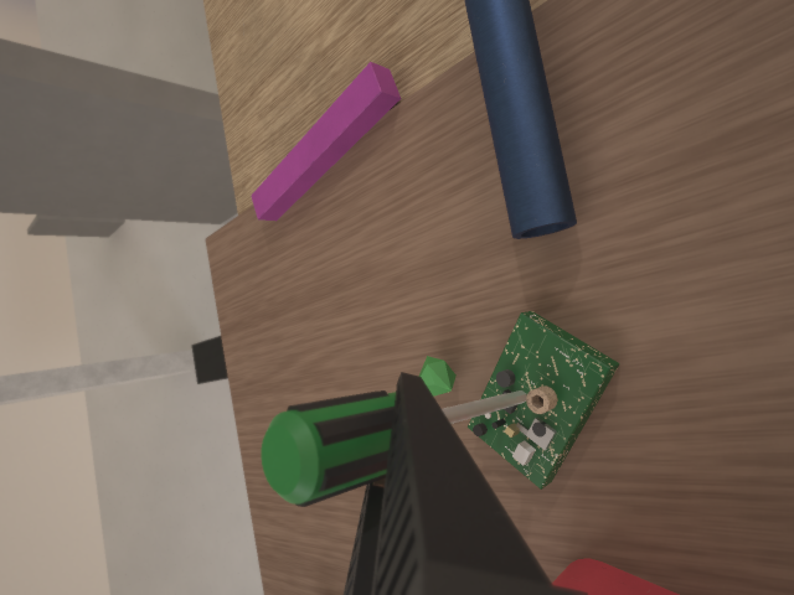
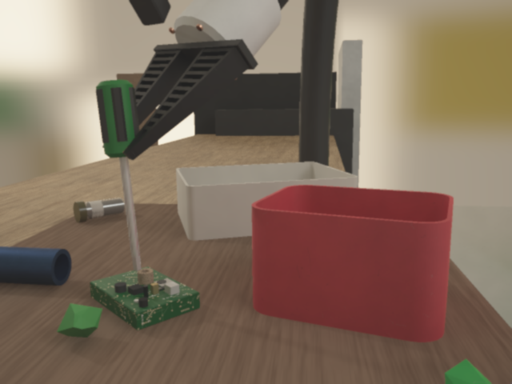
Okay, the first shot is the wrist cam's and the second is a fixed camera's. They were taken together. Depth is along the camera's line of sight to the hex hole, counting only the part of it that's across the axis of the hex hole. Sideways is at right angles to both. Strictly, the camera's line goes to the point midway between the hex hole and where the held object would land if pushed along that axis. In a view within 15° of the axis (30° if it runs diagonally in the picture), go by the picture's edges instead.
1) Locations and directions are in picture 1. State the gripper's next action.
Tilt the held screwdriver's tail end 4° down in the image and 3° farther from the camera, pivoting on its tip. Shift the held screwdriver 5 mm down in the image and 4 mm closer to the camera. Then push it straight in.
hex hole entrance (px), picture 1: (537, 401)
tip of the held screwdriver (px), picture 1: (522, 396)
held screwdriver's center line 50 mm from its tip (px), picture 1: (455, 413)
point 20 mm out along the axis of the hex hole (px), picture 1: (514, 412)
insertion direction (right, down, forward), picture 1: [0.68, -0.06, 0.73]
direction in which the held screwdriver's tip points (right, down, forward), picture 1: [0.67, 0.02, 0.74]
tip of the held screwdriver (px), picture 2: (137, 269)
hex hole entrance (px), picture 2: (145, 271)
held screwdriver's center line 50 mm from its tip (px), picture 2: (128, 197)
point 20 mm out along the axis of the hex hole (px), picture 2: (143, 243)
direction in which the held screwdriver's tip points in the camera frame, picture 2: [0.08, 0.99, 0.15]
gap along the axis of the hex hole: 3 mm
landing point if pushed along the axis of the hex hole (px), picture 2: (137, 273)
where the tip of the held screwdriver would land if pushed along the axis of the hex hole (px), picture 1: (525, 395)
